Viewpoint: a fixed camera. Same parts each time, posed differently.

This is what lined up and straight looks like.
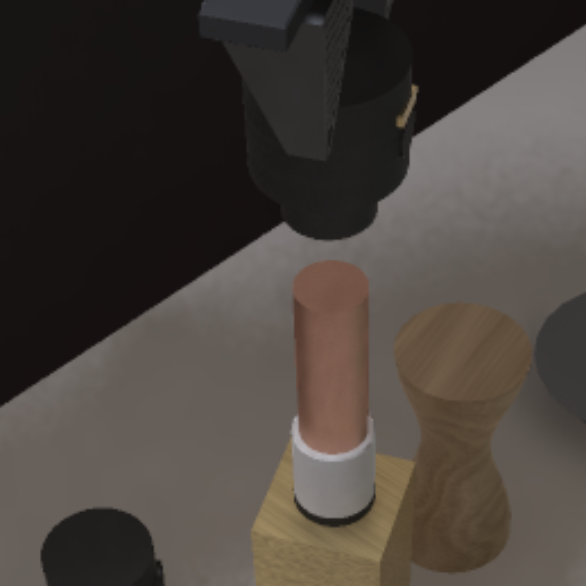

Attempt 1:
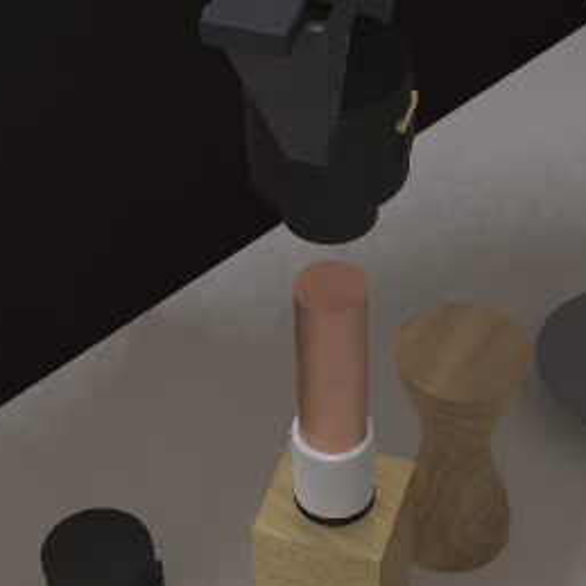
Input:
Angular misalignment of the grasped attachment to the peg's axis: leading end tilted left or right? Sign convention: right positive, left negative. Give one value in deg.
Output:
0
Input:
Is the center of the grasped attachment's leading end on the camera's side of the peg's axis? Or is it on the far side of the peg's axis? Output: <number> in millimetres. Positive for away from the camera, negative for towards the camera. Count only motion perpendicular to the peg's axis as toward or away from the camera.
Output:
-0.2
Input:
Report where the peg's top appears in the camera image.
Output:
[330, 286]

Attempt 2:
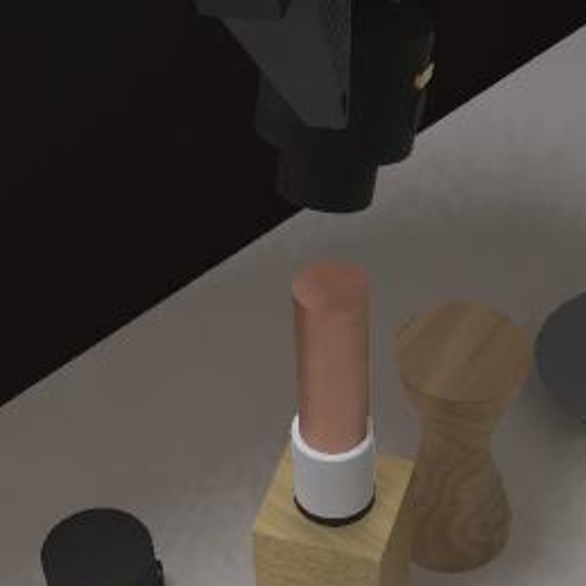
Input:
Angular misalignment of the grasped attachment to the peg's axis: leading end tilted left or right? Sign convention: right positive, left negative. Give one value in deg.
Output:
-10
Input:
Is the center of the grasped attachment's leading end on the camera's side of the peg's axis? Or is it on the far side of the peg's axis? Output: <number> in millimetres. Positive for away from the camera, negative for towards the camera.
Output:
2.2
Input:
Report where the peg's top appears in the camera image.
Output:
[330, 286]

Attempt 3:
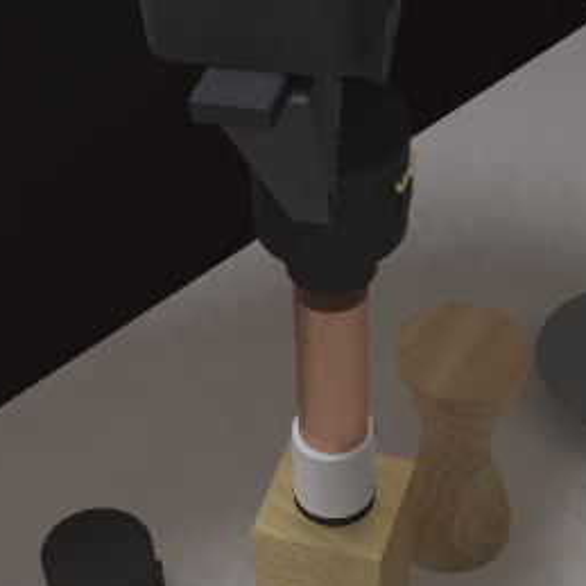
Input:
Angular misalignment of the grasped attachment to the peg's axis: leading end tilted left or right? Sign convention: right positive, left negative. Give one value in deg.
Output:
0
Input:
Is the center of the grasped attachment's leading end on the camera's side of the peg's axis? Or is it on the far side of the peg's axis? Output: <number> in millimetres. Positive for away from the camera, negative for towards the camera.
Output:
2.3
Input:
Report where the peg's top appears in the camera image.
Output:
[330, 286]

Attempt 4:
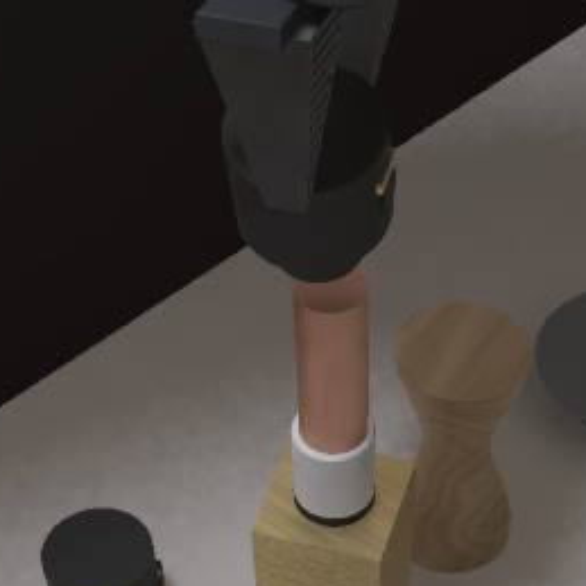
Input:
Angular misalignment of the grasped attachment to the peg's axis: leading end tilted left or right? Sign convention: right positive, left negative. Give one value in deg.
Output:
3
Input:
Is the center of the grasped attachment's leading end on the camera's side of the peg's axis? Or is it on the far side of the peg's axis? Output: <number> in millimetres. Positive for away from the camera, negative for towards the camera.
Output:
1.9
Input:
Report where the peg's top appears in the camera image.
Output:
[330, 286]

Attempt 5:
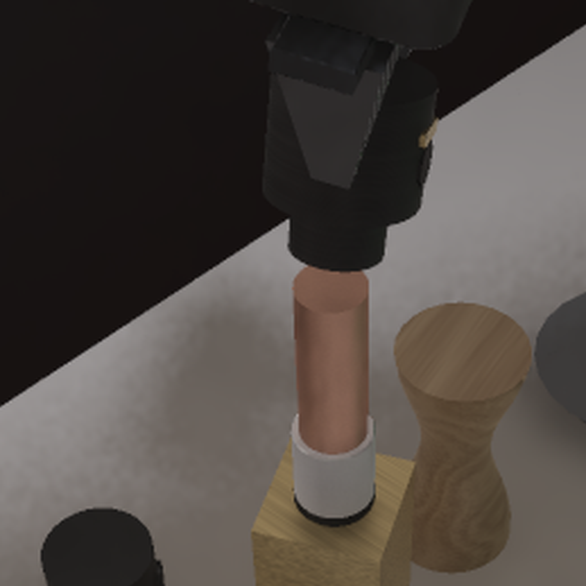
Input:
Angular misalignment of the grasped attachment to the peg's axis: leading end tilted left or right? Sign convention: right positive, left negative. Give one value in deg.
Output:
-7
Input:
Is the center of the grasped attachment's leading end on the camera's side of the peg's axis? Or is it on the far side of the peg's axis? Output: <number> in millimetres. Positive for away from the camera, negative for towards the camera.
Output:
-9.0
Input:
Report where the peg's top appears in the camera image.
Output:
[330, 286]

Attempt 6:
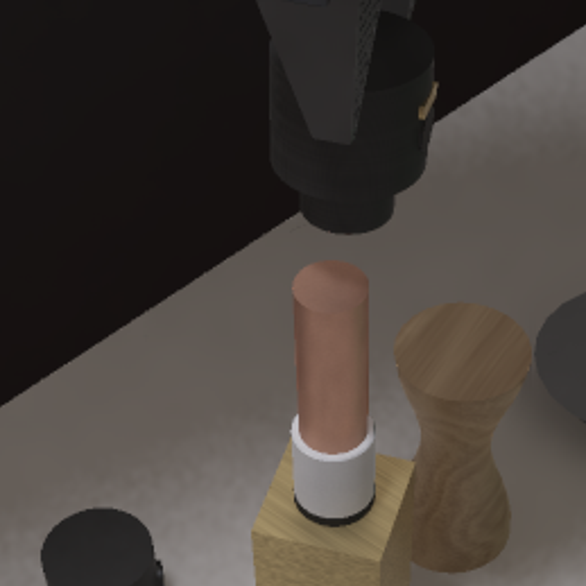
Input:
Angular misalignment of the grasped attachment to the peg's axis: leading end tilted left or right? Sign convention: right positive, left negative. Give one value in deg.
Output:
-2
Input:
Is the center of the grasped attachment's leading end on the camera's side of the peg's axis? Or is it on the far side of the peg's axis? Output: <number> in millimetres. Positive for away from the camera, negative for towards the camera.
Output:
9.0
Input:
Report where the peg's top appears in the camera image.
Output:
[330, 286]

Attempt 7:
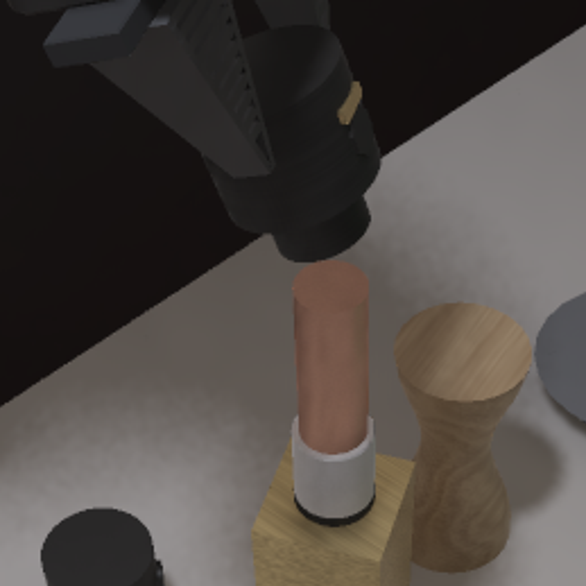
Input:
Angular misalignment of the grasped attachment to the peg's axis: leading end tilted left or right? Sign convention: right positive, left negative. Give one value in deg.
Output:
18
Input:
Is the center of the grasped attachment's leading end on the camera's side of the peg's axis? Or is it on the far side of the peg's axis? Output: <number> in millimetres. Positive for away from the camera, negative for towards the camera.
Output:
-10.4
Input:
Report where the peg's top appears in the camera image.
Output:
[330, 286]
